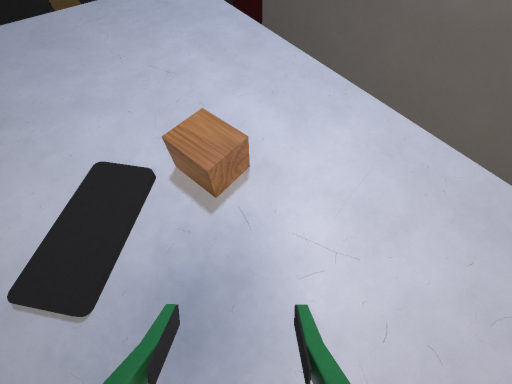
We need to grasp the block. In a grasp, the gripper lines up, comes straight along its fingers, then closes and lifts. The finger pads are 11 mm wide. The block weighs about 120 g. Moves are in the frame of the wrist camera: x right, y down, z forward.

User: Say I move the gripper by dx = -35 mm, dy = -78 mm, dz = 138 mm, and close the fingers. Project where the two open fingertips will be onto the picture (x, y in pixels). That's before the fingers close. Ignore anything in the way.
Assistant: (187, 173) and (239, 173)

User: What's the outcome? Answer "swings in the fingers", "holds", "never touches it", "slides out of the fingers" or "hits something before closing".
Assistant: slides out of the fingers
